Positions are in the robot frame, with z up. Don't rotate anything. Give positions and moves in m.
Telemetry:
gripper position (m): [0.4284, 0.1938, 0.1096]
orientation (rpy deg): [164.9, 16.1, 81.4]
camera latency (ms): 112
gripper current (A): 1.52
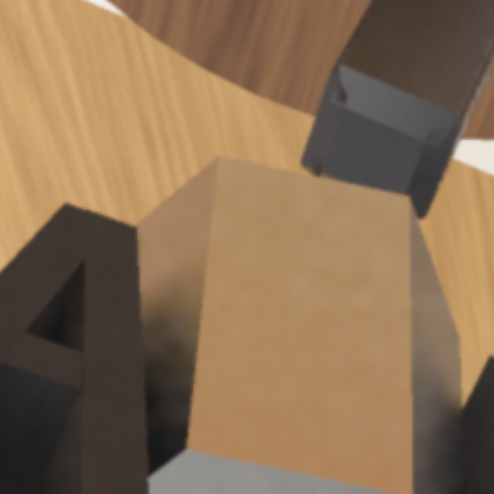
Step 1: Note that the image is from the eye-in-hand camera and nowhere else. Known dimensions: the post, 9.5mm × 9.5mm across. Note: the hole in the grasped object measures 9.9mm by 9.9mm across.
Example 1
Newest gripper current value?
1.52 A

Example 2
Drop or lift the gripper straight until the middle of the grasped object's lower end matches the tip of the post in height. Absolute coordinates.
[0.4284, 0.1938, 0.0912]
